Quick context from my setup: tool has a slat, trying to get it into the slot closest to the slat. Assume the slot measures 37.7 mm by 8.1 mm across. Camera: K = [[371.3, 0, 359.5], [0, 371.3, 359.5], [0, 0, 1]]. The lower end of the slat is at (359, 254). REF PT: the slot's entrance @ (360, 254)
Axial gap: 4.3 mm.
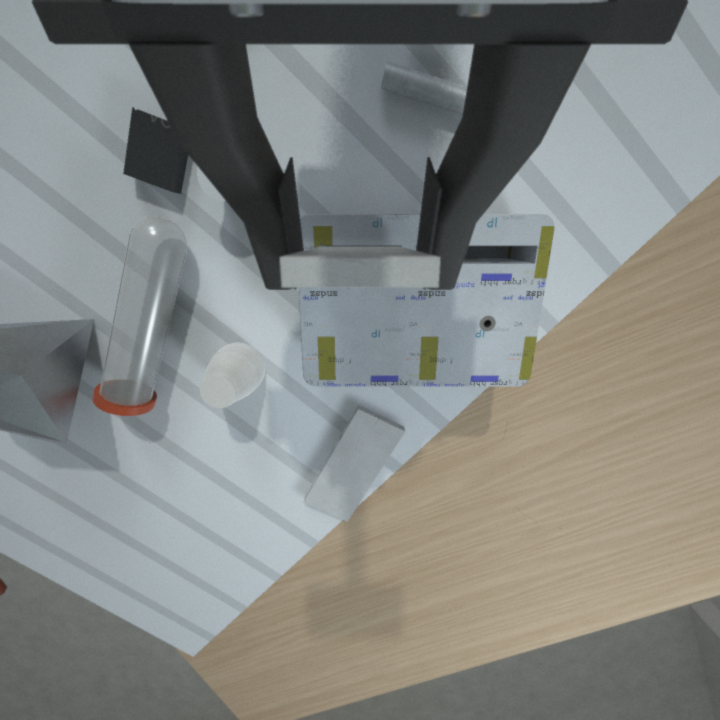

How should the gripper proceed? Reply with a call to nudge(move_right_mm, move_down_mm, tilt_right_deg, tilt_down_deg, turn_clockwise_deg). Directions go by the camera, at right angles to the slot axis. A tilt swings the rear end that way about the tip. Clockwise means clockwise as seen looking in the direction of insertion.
nudge(0.4, 0.4, 0, 0, 0)

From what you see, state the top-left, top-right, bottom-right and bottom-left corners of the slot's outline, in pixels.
(319, 245), (402, 245), (401, 263), (320, 263)

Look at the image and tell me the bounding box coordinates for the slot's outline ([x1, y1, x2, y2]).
[319, 245, 402, 263]

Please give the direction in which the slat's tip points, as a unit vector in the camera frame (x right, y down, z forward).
[0.00, -0.32, 0.95]

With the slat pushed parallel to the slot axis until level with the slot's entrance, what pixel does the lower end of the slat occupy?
(359, 253)
